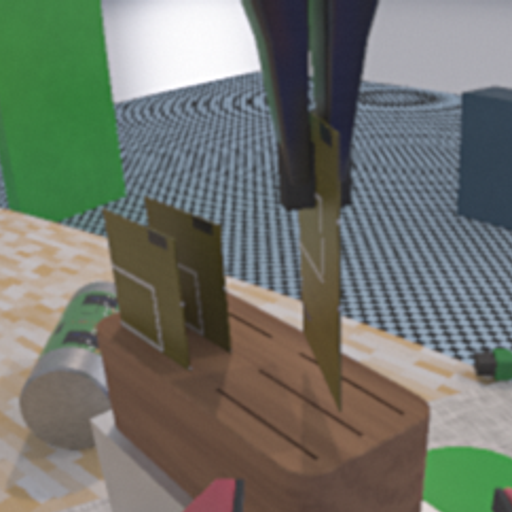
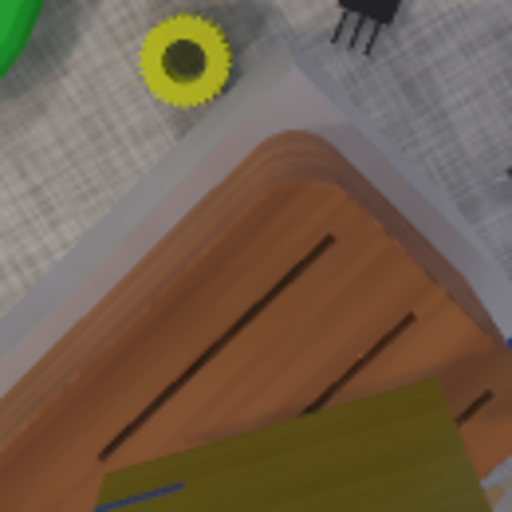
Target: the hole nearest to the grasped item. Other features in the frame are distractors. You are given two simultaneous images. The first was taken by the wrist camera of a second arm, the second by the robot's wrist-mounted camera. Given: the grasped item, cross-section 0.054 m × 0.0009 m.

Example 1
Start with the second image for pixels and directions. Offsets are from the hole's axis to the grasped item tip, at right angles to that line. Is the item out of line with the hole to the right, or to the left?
left
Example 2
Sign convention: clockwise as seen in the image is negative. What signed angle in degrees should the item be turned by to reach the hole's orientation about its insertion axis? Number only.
27.5
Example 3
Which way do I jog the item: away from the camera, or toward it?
away
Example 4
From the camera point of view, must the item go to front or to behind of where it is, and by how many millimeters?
To behind, 4.6 mm
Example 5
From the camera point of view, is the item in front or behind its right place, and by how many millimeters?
In front, 4.6 mm
